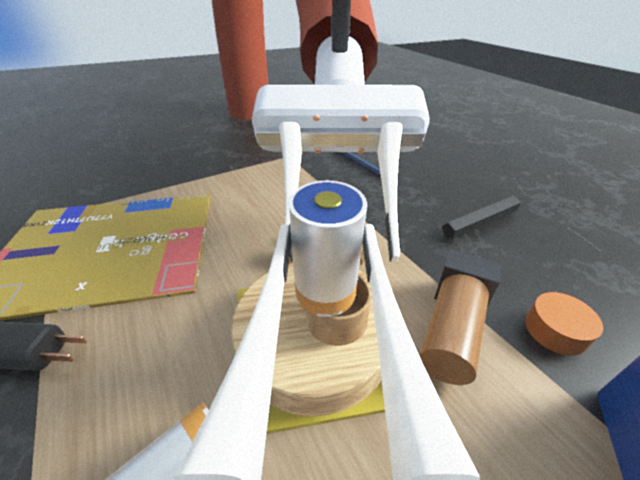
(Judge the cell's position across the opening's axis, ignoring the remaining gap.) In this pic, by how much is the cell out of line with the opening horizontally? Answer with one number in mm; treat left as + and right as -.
+7.0 mm

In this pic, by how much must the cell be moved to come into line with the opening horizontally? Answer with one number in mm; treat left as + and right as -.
-7.0 mm

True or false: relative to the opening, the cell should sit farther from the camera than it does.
True

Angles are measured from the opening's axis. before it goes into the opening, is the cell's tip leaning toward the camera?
no

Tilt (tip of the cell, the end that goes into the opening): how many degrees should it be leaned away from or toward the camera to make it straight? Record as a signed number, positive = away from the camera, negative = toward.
-3.1°
